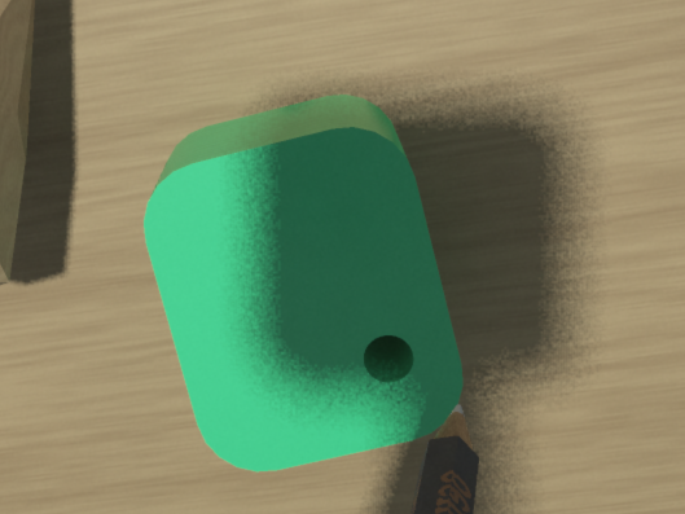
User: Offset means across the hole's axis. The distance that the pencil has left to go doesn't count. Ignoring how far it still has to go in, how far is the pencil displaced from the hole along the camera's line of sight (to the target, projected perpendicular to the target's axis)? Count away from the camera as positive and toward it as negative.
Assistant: -5.9 mm

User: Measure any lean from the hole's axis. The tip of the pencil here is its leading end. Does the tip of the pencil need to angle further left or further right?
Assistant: Further left

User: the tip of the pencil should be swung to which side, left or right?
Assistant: left

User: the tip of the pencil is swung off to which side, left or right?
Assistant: right

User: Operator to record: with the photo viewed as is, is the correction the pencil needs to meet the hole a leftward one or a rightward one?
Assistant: Leftward
